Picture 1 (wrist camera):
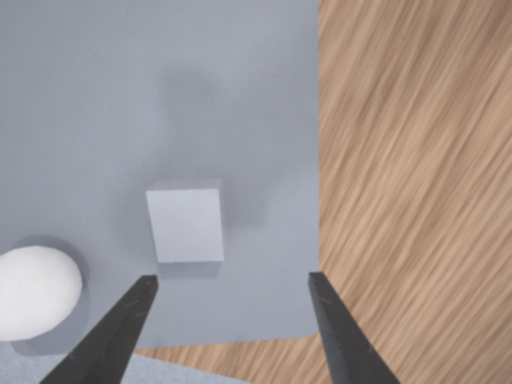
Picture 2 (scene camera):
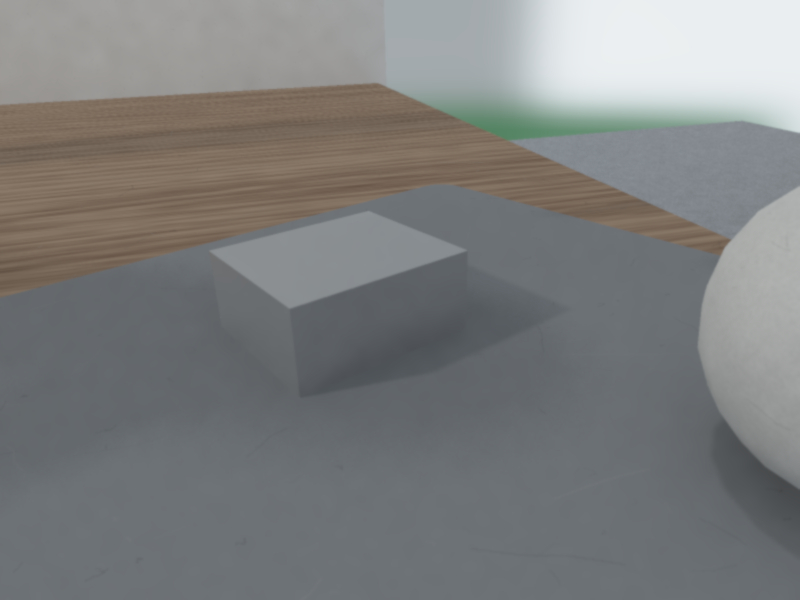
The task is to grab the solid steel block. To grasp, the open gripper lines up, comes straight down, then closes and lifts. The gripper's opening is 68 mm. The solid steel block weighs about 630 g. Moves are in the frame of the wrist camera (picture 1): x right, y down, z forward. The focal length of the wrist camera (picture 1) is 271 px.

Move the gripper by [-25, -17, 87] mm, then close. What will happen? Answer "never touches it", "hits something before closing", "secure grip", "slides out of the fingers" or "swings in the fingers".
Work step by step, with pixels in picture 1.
Open fingertips: [166, 222] and [254, 220]
Their height above the table: 18 mm
Way in: a finger hits the solid steel block at [162, 223].
Answer: hits something before closing

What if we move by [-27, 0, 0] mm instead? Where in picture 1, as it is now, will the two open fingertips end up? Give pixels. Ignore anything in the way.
[97, 280] and [247, 278]

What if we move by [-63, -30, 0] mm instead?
[19, 214] and [169, 212]
